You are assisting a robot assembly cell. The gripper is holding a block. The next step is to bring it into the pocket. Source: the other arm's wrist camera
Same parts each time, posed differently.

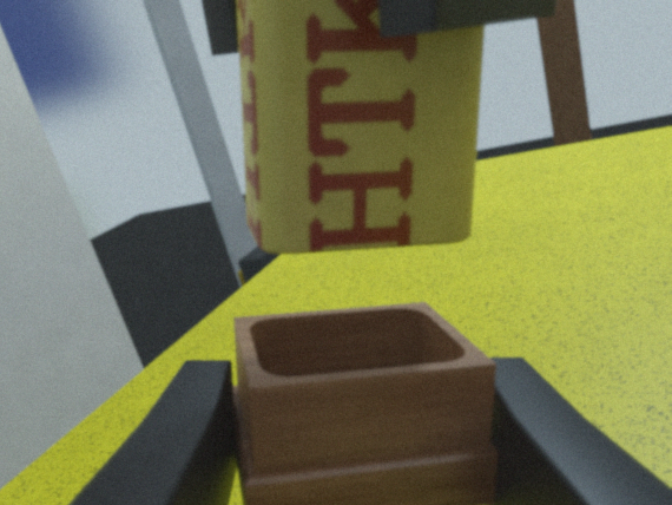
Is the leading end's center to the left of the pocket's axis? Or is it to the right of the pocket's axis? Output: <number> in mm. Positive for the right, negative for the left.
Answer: +0.1
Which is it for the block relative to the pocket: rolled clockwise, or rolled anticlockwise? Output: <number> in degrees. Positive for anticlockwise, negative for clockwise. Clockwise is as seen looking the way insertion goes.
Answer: 0.0
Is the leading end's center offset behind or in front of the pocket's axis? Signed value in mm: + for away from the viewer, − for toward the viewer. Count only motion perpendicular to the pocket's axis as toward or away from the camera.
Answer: 0.0
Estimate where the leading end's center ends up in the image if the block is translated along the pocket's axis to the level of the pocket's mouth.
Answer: x=351, y=338

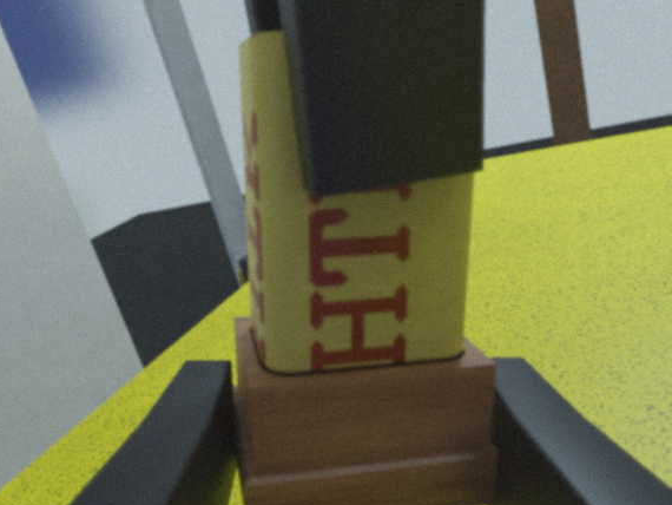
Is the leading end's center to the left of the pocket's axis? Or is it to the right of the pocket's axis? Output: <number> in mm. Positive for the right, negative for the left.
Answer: 0.0
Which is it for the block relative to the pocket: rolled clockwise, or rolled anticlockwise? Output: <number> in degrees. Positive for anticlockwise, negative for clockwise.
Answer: 0.0
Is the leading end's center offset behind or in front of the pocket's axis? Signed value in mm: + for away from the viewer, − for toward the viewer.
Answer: 0.0
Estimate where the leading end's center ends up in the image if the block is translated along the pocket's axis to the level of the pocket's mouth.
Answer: x=351, y=338

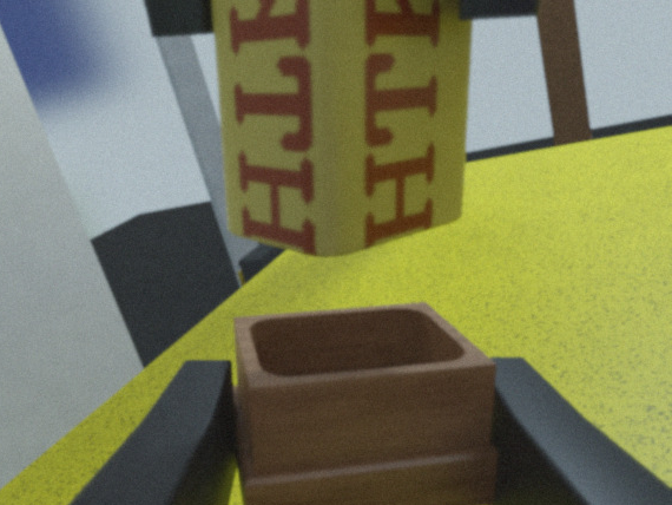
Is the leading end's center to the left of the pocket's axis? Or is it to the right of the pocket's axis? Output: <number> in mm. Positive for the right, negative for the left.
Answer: -0.8
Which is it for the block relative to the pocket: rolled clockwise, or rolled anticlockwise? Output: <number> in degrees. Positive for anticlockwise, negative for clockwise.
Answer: +32.1
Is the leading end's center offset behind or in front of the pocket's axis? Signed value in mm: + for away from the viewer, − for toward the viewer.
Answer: -2.7
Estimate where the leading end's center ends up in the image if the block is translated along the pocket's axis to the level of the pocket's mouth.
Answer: x=346, y=344

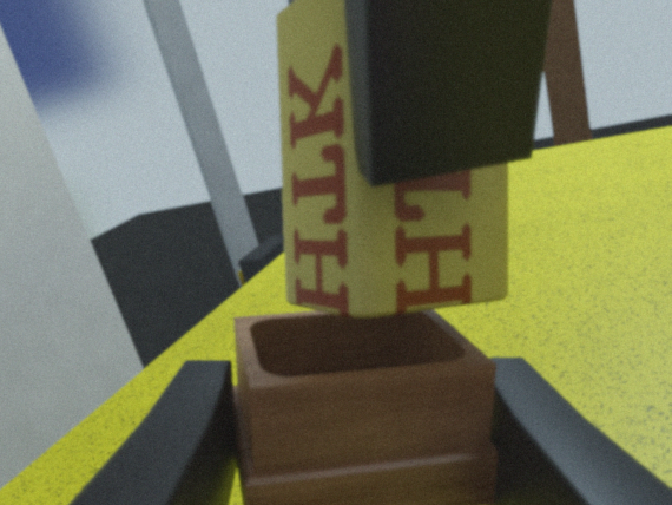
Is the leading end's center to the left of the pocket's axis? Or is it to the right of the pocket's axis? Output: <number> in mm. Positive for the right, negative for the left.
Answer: +7.0
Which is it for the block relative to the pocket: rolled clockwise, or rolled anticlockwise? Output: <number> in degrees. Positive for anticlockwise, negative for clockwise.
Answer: +19.6
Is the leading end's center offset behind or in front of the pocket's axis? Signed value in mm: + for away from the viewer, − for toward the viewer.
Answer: +2.0
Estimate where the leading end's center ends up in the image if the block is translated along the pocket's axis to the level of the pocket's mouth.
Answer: x=394, y=334

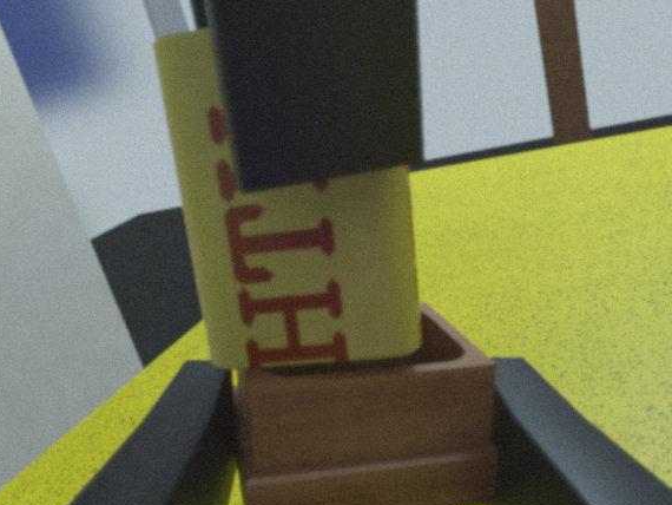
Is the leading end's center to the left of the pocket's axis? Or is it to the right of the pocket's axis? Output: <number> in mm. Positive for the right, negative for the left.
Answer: -5.3
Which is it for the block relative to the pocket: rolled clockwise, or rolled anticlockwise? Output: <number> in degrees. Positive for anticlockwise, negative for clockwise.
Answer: -15.7
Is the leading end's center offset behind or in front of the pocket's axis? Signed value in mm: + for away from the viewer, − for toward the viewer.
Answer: -2.9
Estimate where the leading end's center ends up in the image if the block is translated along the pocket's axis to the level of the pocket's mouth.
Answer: x=318, y=345

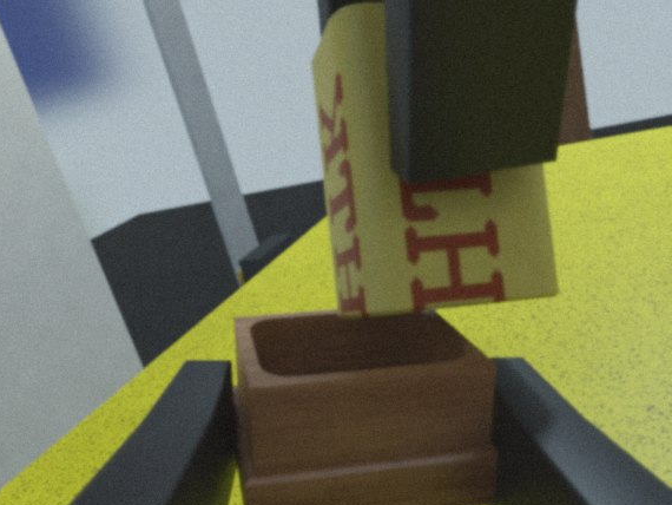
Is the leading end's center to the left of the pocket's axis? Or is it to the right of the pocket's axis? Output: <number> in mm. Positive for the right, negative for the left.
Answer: +14.4
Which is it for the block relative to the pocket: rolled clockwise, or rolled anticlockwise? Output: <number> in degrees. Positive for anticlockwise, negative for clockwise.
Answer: +0.3
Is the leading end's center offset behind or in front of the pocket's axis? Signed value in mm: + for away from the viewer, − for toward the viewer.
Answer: +3.7
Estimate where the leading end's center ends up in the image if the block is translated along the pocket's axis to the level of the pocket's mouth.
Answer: x=440, y=333

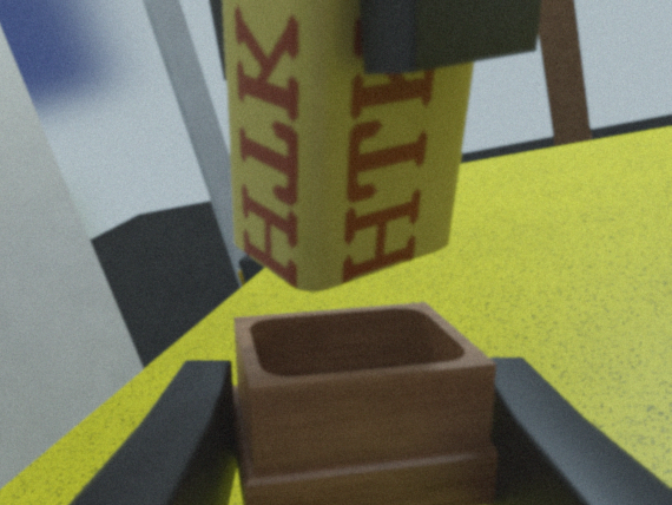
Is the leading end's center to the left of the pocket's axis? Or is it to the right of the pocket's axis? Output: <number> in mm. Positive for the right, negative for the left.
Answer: -1.7
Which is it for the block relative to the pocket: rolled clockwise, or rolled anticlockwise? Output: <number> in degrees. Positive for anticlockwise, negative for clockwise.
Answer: +24.4
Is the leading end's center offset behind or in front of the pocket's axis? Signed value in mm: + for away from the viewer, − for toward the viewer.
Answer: +6.1
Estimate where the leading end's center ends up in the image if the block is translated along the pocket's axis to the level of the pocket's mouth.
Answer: x=341, y=324

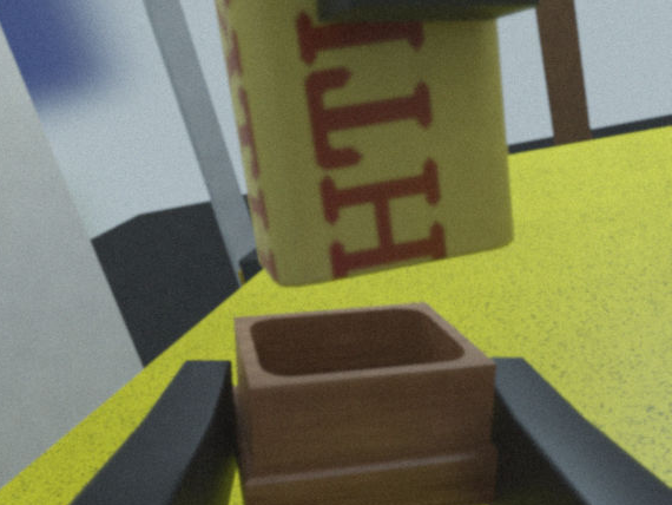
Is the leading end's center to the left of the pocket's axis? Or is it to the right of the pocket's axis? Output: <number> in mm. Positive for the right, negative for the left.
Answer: +3.8
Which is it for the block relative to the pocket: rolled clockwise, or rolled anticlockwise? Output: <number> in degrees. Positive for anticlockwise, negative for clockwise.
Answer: +0.3
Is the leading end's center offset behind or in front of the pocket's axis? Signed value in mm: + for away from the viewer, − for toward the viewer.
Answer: -11.3
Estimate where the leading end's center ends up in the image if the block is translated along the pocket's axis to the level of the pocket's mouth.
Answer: x=375, y=368
